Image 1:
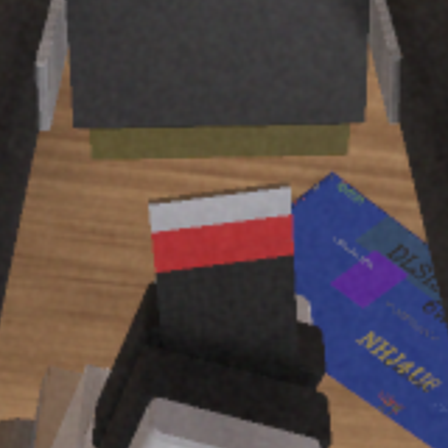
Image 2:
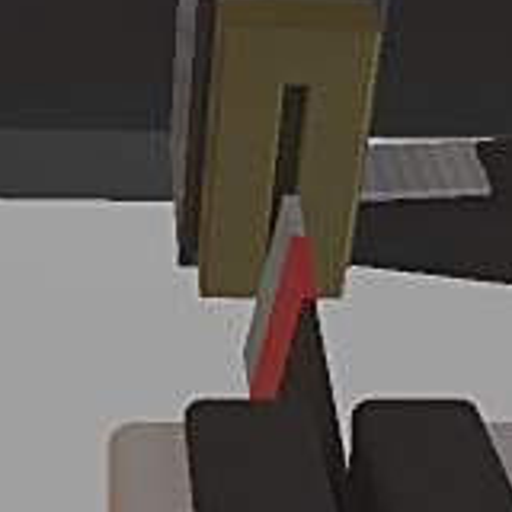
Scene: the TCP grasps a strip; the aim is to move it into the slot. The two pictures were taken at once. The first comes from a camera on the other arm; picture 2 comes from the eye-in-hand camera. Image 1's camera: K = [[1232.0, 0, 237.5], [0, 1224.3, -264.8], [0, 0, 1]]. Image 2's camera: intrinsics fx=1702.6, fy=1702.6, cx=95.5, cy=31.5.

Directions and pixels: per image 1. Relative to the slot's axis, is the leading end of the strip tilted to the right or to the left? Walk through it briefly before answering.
Leading end at (219, 193)
20 mm back along its center line: (229, 324)
If it were straight, that would be at (221, 320)
The difference has a component of 8.0 px to the right
At about 8.0 px/mm, that's 8.0 / 8.0 = 1.0 mm
Its rear end leans asin(1.0 / 20) = 3° that way, so its leading end points to the left
Answer: Left

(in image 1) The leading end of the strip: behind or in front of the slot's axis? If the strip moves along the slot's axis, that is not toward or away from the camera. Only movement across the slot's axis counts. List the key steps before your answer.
Image 1: leading end at (219, 193), slot at (219, 124)
Image 2: leading end at (269, 277), slot at (285, 175)
Let g be the gap along the axis, d the offset away from image 1's camera, and s the offset to the right in image 1
s ≈ -0.1 mm
In image 1 it looks 7.9 mm out along the axis: 0.79 g - 0.62 d = 7.9
In image 2 it looks -2.4 mm across the axis (right is positive): -0.98 d - 0.2 s = -2.4
Solving: g = 11.9 mm, d = 2.5 mm
Answer: Behind

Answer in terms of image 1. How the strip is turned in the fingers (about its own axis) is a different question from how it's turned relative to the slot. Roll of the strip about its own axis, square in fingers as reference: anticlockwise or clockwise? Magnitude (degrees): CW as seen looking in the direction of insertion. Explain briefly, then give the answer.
Across its leading end, its midline runs from (148, 202) to (289, 184)
Square in the fingers, that would run from (148, 196) to (290, 190)
So it's rolled about 7° clockwise
Answer: 7 degrees clockwise

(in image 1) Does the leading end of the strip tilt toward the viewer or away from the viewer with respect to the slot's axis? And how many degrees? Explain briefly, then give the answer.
Leading end at (219, 193)
20 mm back along its center line: (229, 324)
If it were straight, that would be at (221, 320)
The difference has a component of 4.5 px toward the viewer
At about 6.36 px/mm, that's 4.5 / 6.36 = 0.7 mm
Its rear end leans asin(0.7 / 20) = 2° that way, so its leading end points away from the viewer
Answer: 2 degrees away

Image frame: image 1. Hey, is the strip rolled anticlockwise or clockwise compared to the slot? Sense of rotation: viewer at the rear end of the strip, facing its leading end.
Clockwise

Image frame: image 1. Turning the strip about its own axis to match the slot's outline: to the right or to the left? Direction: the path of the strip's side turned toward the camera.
Left

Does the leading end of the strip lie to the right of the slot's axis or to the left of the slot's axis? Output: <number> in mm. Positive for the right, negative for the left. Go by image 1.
-0.1
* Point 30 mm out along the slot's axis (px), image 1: (222, 324)
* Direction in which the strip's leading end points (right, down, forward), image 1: [-0.06, -0.95, -0.32]
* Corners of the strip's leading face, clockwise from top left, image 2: (284, 194), (298, 195), (255, 353), (242, 353)
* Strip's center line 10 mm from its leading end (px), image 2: (286, 381)
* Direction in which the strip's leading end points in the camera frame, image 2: [-0.04, -0.62, 0.78]
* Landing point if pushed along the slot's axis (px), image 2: (255, 173)
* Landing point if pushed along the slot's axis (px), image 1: (218, 110)

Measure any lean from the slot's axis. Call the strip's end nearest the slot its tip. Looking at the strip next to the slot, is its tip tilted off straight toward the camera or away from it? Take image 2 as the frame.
Its tip is tilted off toward the camera.

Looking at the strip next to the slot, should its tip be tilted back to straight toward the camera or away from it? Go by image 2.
Its tip should be tilted back away from the camera.

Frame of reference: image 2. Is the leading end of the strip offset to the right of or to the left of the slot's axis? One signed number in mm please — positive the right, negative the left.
-2.4

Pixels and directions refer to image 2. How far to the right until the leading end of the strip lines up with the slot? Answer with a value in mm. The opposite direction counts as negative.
2.4
